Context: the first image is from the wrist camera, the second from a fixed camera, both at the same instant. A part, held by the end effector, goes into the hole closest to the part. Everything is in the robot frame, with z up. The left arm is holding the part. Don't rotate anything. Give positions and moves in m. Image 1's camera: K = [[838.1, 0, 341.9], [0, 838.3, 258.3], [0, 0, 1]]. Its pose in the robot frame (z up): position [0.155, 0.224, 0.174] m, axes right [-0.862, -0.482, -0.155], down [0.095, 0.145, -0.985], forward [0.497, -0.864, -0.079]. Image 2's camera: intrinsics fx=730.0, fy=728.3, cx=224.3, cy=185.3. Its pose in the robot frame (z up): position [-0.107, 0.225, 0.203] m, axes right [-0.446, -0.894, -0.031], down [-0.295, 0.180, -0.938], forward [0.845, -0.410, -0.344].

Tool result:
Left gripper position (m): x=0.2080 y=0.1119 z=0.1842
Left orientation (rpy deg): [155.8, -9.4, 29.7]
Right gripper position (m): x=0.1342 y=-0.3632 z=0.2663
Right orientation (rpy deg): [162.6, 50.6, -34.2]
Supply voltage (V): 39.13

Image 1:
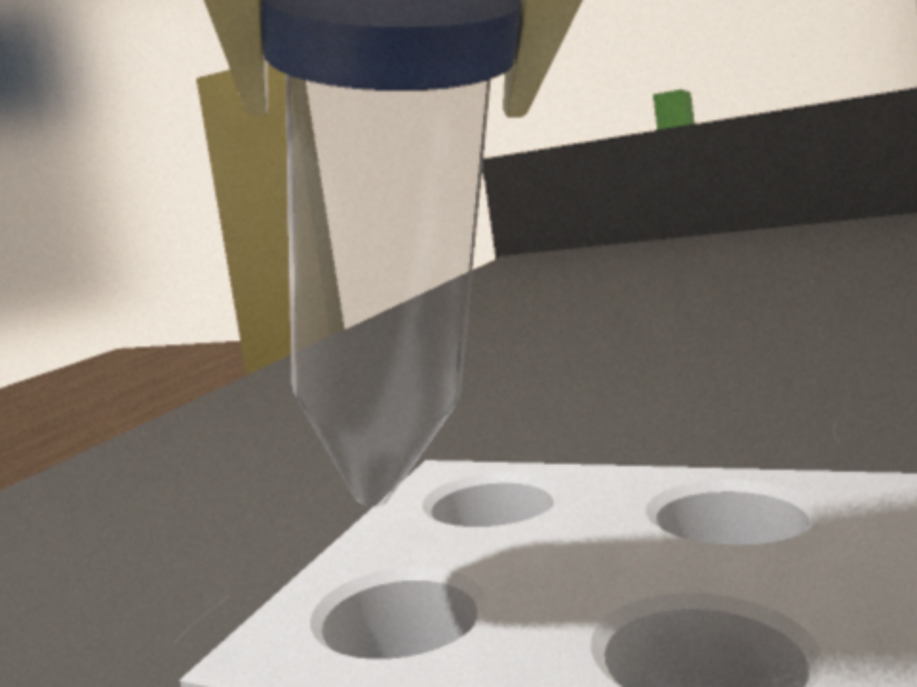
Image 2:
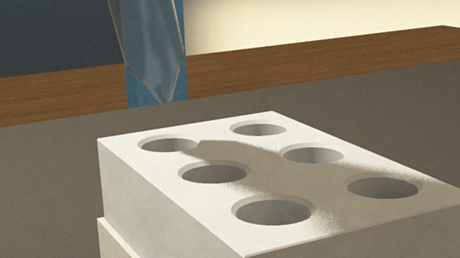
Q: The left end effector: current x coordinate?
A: 0.2080 m

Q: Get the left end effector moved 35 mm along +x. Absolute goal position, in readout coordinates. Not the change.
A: x=0.2430 y=0.1119 z=0.1842
